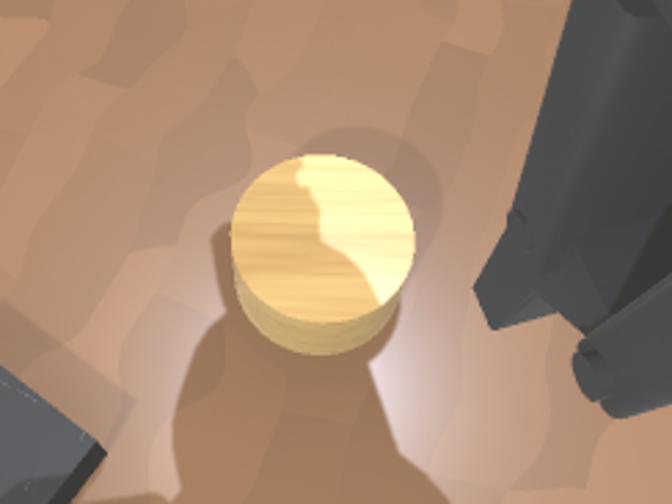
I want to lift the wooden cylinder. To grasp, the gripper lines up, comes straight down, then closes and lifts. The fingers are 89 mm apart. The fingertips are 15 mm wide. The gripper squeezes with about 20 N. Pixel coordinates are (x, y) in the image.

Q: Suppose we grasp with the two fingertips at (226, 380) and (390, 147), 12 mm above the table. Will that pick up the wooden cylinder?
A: Yes
